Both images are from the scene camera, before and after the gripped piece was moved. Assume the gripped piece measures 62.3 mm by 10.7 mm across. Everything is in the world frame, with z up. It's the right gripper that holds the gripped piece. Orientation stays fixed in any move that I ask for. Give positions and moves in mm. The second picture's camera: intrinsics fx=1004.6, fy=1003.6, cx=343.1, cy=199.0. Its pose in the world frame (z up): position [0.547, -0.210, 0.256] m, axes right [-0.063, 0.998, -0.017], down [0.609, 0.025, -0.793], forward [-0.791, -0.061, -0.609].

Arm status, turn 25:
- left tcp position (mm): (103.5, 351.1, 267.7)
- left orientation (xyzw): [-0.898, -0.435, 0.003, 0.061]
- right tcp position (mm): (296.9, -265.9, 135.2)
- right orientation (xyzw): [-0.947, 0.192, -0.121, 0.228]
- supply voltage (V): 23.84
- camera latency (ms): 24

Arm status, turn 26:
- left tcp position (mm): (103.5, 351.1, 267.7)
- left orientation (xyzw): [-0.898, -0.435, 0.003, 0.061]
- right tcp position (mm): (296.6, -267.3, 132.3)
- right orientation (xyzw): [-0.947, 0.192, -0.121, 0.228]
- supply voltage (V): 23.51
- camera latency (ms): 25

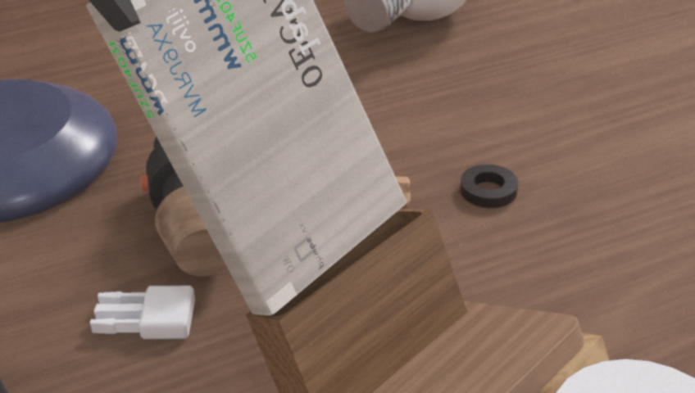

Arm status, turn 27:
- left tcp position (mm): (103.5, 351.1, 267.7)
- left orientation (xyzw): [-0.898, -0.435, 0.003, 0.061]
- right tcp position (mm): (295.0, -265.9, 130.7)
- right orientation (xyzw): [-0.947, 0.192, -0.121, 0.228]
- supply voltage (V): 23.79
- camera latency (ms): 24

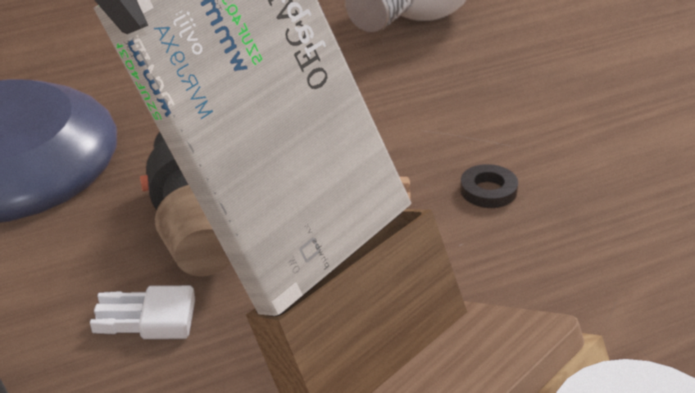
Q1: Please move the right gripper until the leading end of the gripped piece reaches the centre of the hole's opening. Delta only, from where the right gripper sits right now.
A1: (-2.3, 1.2, -3.6)
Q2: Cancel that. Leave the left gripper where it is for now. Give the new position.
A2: (103.5, 351.1, 267.7)
